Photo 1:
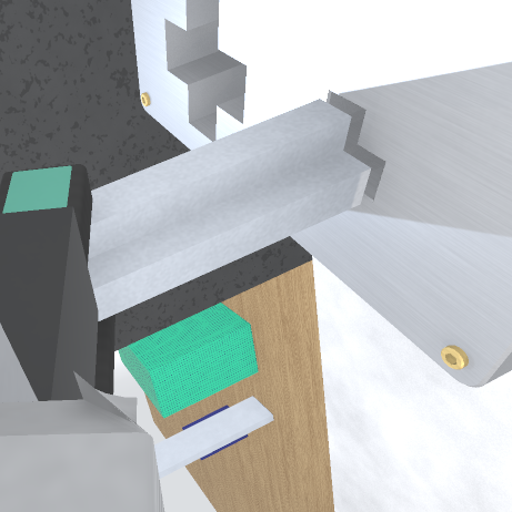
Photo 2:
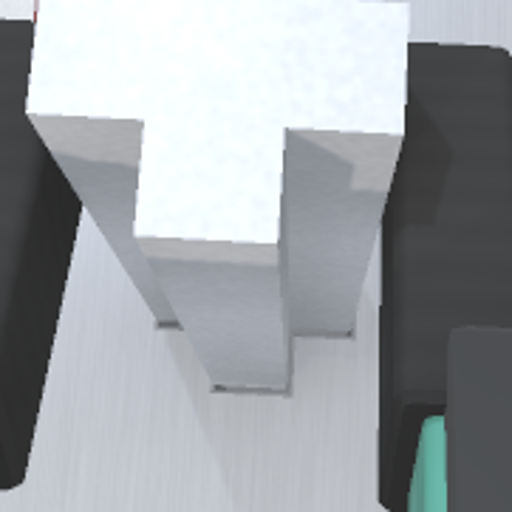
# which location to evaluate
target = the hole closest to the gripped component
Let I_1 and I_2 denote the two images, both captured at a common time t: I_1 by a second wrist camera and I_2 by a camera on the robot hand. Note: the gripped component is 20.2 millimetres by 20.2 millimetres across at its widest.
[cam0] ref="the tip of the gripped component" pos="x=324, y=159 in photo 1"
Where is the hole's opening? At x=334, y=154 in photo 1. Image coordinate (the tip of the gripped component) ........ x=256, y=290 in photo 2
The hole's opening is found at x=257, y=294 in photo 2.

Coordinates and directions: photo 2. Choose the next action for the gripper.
It's lined up and straight, so slide it straight in.
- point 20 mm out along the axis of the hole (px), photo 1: x=240, y=194
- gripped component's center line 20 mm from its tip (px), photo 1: x=229, y=199
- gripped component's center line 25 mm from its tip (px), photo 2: x=247, y=235
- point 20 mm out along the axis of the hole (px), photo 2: x=250, y=254
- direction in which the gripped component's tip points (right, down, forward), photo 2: [0.00, 0.24, 0.97]
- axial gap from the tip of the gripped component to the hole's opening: 2.2 mm
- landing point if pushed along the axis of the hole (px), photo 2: x=256, y=294
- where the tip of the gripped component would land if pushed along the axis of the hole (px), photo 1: x=334, y=154
